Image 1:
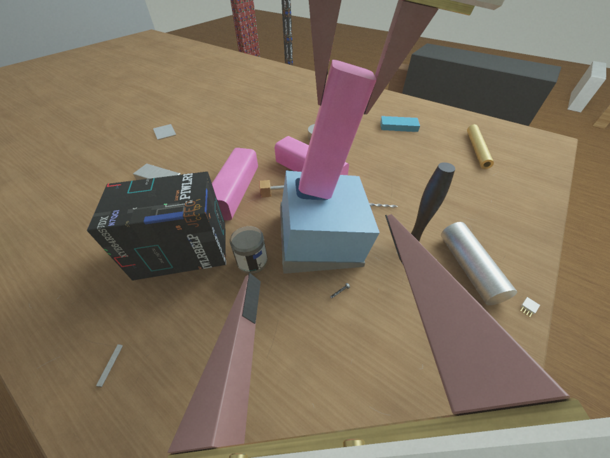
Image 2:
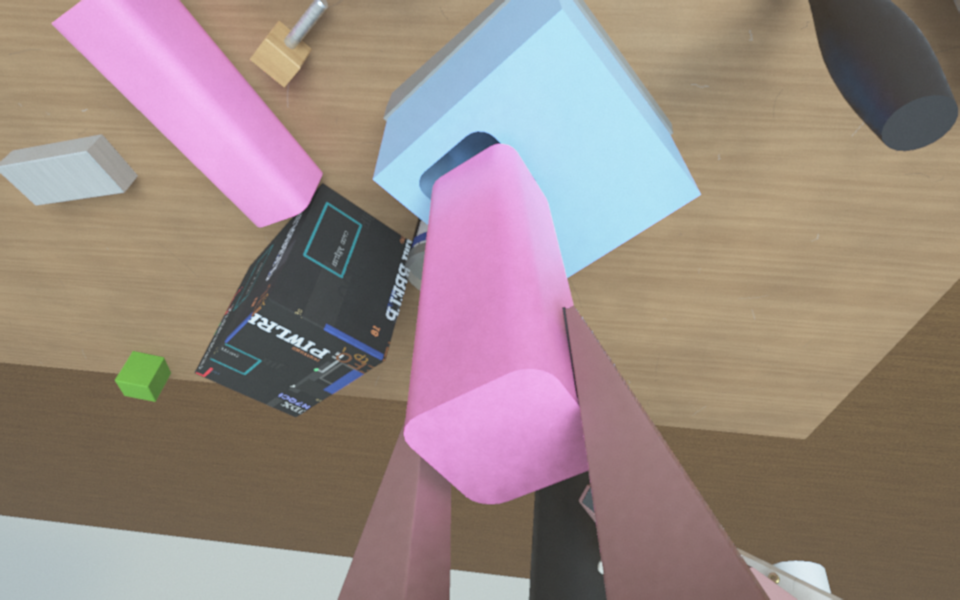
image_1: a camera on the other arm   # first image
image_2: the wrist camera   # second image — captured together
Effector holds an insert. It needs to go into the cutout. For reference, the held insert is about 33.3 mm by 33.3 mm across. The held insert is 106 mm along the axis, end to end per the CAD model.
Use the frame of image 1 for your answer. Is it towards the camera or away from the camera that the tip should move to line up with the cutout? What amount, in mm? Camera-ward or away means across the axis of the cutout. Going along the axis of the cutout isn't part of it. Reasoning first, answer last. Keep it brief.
Image 1: tip at (315, 186), cutout at (312, 188)
Image 2: tip at (490, 200), cutout at (477, 185)
Let g be the gap along the axis, d the offset away from image 1's camera, and s the offset to the right in image 1
s ≈ 3.1 mm
In image 1 it looks 2.5 mm out along the axis: 0.78 g + 0.62 d = 2.5
In image 2 it looks 5.1 mm out along the axis: 0.54 g - 0.75 d - 0.38 s = 5.1
Solving: g = 6.3 mm, d = -3.9 mm
So: Away, 3.9 mm

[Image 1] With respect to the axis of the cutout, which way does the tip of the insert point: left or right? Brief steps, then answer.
Tip at (315, 186)
50 mm back along its center line: (330, 140)
If it were straight, that would be at (326, 141)
The difference has a component of 3.9 px right
At about 1.15 px/mm, that's 3.9 / 1.15 = 3.4 mm
Its back end leans asin(3.4 / 50) = 4° that way, so its tip points left
So: Left

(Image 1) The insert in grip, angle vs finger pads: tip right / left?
Left

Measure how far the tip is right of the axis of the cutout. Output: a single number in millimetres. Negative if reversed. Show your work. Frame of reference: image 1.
Tip at (315, 186), cutout at (312, 188)
Gap along the axis ≈ 6.3 mm
Pushed straight in, it lands at (314, 191)
Its miss has a component of 3.1 px right
Scale that way ≈ 0.98 px/mm
Offset = 3.1 / 0.98 = 3.2 mm
So: 3.2

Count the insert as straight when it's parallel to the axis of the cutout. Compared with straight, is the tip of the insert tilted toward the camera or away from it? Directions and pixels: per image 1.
The tip is tilted 6° toward the camera.

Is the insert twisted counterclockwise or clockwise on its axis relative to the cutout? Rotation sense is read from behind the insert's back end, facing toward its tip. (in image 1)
Clockwise

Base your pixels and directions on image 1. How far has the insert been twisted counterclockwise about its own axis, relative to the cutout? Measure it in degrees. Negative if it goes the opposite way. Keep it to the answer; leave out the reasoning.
-10

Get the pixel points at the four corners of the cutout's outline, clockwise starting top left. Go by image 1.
(294, 177), (325, 179), (330, 200), (297, 198)

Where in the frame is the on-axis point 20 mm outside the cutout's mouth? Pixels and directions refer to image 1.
(315, 172)

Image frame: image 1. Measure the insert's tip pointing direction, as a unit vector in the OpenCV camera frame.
[-0.24, 0.72, 0.65]

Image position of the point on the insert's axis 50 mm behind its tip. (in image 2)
(496, 281)

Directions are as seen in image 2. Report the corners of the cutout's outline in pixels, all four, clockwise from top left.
(410, 183), (481, 123), (544, 188), (475, 238)

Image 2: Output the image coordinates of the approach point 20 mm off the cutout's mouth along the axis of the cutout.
(478, 218)

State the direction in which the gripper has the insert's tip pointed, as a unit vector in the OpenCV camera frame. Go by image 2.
[-0.02, -0.60, 0.80]

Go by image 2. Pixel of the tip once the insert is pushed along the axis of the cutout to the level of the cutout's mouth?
(490, 190)

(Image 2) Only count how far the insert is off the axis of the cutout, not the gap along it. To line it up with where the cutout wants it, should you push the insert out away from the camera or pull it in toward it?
Pull in

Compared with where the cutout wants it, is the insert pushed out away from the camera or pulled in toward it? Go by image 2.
Pushed out

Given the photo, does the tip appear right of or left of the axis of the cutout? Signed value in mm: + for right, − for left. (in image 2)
4.5
